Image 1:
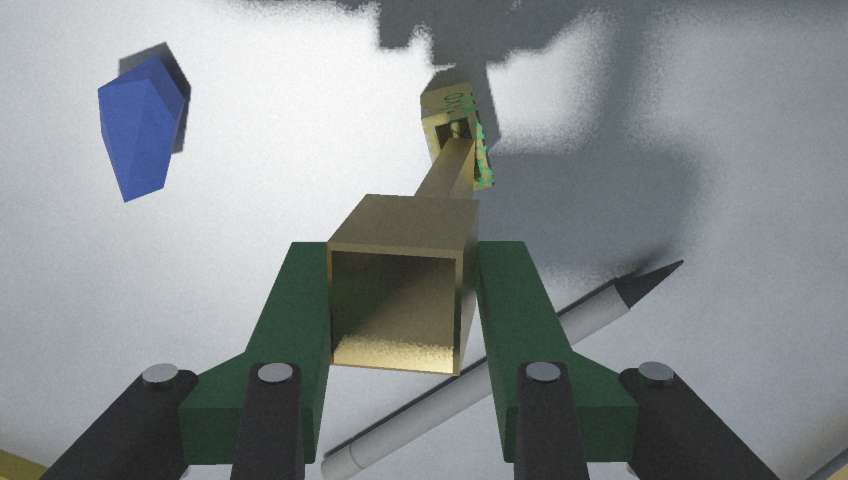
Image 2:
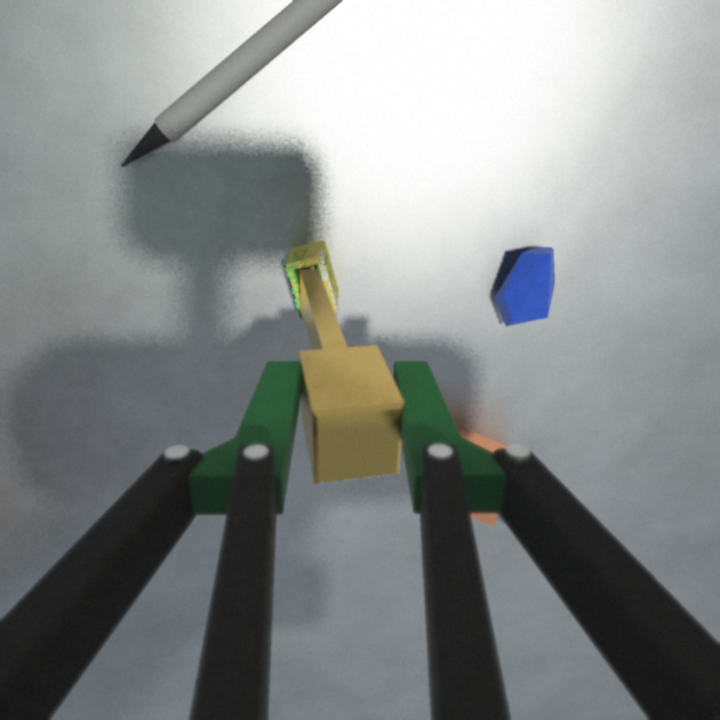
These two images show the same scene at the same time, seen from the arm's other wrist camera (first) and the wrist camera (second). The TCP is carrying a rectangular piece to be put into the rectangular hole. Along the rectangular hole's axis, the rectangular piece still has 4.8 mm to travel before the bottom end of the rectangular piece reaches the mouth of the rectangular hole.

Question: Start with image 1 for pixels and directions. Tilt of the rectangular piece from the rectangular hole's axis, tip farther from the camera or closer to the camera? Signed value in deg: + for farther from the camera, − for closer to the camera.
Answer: 7
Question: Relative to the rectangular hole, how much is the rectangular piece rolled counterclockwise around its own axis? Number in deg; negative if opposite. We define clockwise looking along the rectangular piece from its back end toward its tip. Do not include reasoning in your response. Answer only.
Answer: -14
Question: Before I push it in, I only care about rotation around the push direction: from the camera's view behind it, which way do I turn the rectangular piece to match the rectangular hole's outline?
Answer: Counterclockwise
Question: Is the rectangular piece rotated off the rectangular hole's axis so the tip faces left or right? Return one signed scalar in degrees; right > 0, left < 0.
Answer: 9
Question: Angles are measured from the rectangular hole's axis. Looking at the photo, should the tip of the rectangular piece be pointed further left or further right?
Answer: It should be pointed further left.
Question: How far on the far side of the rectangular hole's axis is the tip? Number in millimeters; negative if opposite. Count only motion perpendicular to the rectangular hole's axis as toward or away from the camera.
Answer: 2
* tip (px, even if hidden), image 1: (461, 165)
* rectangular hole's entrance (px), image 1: (458, 152)
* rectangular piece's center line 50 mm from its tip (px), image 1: (436, 219)
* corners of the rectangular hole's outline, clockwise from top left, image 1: (434, 127), (467, 119), (481, 178), (449, 185)
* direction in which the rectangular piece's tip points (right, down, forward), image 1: [0.15, -0.32, 0.94]
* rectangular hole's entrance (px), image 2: (311, 288)
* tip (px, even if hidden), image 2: (309, 287)
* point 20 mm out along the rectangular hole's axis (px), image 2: (308, 305)
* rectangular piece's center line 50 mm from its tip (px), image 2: (328, 348)
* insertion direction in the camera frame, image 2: [-0.02, -0.41, 0.91]
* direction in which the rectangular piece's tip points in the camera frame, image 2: [-0.19, -0.48, 0.85]
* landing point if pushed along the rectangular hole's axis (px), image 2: (309, 283)
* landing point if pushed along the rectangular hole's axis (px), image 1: (460, 159)
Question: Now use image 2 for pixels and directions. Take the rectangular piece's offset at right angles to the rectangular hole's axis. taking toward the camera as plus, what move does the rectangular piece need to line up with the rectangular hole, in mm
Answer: -2 mm
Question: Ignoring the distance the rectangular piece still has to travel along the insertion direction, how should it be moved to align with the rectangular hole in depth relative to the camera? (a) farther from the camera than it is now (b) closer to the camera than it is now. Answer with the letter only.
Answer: a
